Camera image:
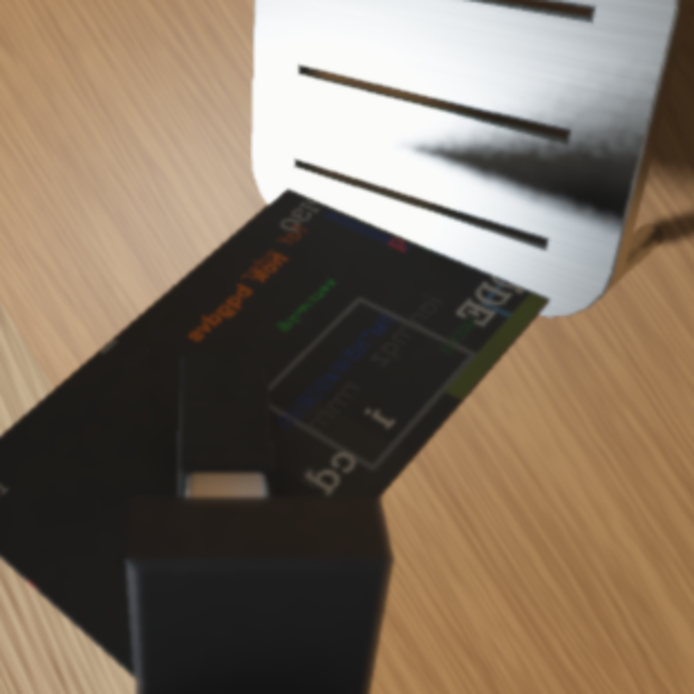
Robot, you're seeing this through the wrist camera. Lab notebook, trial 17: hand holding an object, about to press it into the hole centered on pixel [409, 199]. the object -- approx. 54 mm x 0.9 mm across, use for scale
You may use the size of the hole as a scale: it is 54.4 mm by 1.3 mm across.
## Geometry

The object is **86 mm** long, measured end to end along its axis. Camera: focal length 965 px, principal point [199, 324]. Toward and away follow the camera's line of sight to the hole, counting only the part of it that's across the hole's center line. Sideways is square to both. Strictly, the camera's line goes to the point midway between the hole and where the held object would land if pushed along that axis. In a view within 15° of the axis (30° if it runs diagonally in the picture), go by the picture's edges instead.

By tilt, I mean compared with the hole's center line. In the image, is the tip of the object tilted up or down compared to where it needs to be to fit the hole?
up

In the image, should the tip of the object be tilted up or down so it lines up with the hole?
down

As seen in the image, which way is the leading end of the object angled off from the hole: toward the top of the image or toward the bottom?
top

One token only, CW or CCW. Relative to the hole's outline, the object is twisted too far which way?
CW

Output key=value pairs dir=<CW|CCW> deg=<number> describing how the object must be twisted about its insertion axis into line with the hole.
dir=CCW deg=3.4

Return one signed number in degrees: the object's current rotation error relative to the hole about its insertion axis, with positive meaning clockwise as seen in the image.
3.4

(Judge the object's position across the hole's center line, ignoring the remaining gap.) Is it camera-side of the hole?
Yes.

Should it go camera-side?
No.

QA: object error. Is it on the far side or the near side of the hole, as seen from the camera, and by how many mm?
Near side, 6 mm

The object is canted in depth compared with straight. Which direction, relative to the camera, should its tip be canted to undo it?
Away from the camera

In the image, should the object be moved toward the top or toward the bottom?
Top

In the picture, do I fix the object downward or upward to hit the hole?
Fix it upward in the picture.
